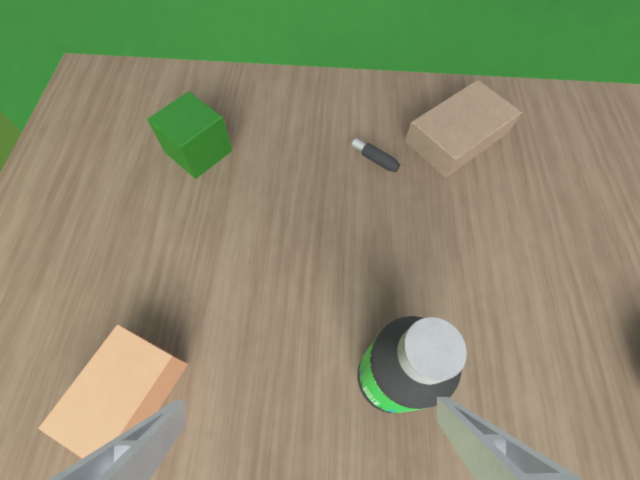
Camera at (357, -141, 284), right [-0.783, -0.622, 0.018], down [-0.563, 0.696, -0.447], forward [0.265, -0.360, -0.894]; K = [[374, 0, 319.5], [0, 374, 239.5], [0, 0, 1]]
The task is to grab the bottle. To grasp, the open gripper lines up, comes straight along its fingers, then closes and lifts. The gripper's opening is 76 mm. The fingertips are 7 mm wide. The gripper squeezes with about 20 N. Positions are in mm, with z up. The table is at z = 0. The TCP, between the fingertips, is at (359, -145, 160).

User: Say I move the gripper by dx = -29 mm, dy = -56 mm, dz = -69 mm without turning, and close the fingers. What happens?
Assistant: It's held firmly, and lifts cleanly.
